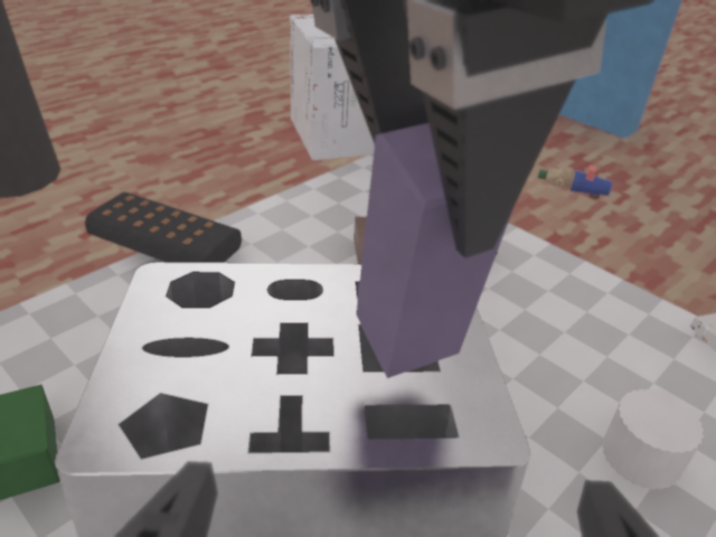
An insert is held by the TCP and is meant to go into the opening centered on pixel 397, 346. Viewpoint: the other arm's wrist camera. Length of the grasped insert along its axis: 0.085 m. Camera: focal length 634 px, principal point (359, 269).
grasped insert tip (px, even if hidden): (406, 335)
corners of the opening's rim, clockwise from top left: (357, 323), (428, 323), (441, 372), (362, 372)
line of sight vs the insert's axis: 32.9°
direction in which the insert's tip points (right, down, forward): [-0.07, 0.61, 0.79]
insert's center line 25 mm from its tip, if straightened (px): (412, 277)
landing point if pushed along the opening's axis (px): (401, 373)
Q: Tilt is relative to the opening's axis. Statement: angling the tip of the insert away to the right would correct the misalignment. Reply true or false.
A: true
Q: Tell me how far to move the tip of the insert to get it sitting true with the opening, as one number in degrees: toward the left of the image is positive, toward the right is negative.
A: -3.5°
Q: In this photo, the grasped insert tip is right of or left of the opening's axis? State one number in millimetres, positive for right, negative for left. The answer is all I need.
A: 2.8
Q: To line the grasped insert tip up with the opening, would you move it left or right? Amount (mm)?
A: left, 2.8 mm
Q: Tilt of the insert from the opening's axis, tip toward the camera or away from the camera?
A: away
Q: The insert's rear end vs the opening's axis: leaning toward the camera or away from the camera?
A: toward
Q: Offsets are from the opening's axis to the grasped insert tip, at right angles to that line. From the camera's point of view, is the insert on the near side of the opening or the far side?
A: The near side.
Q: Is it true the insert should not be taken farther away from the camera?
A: No
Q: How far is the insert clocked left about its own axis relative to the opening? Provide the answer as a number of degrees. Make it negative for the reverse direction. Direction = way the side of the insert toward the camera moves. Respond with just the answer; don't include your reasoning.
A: -20.4
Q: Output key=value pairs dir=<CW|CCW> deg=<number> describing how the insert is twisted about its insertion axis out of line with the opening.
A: dir=CCW deg=20.4
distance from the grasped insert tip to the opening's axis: 15.4 mm
